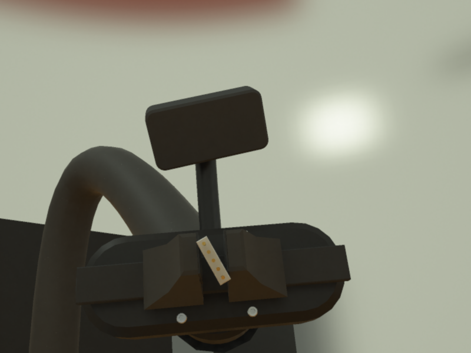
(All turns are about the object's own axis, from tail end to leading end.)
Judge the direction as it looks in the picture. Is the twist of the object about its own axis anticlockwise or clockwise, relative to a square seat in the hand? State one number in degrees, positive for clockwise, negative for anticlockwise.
-25
